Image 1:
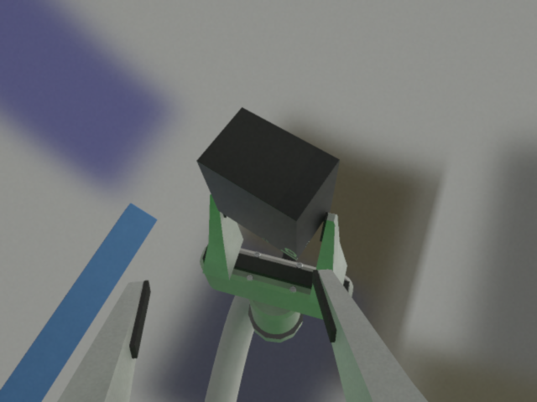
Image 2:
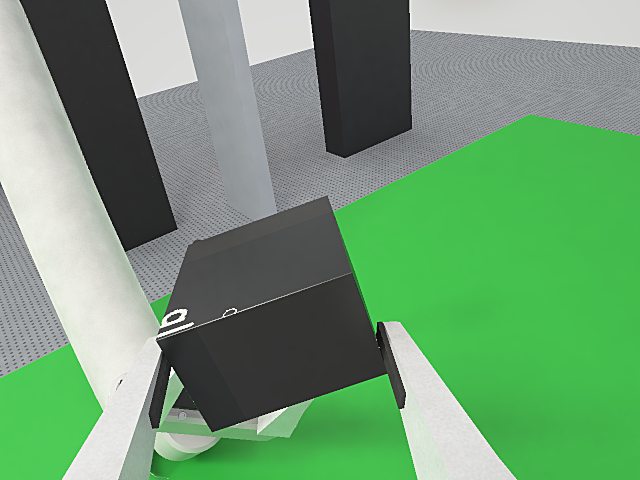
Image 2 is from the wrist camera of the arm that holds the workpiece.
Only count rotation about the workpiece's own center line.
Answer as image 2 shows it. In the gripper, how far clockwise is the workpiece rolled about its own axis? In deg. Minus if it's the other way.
-18.9

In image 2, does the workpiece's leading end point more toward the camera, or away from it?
away
